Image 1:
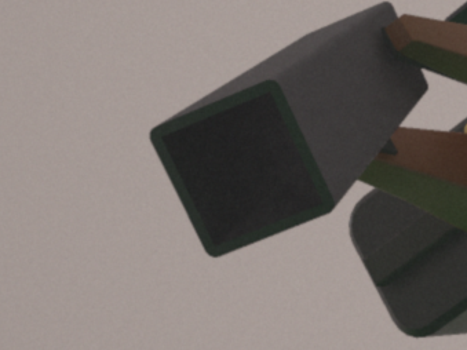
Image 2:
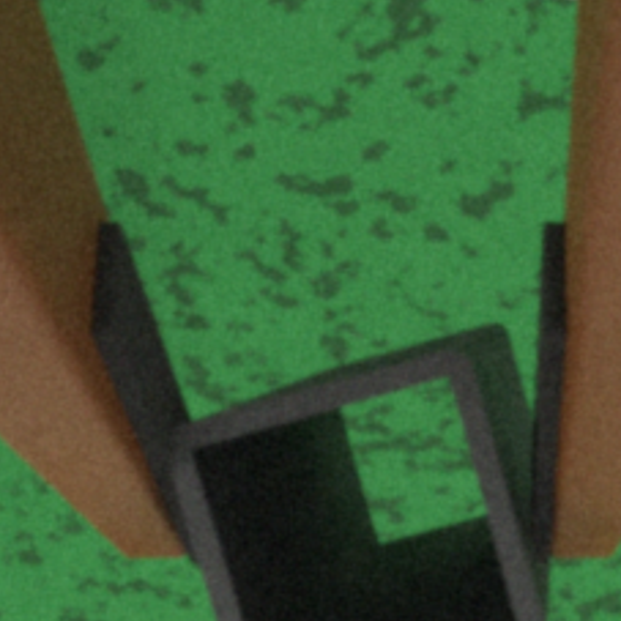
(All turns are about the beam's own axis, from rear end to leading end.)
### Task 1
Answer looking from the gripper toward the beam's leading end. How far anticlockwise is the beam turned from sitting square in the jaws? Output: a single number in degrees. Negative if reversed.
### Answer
16

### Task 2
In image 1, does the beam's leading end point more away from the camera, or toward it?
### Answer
toward
